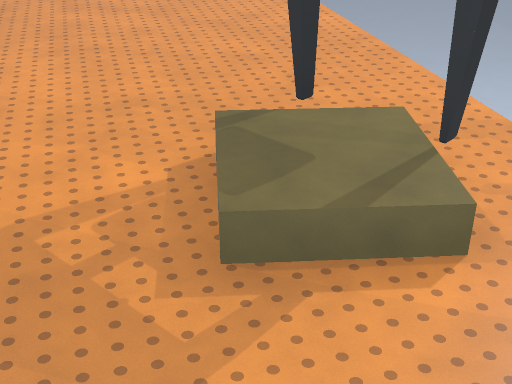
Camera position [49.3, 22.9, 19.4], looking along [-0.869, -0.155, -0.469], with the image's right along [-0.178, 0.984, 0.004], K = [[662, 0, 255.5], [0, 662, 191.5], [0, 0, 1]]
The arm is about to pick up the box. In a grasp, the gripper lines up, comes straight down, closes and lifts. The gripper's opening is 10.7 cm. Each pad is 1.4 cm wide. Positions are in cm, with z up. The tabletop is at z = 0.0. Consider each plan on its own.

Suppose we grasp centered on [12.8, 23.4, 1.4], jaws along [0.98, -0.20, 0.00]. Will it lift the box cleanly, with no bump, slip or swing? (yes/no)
no

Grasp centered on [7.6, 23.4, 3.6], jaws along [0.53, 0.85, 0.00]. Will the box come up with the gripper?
No

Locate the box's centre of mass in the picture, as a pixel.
[325, 173]
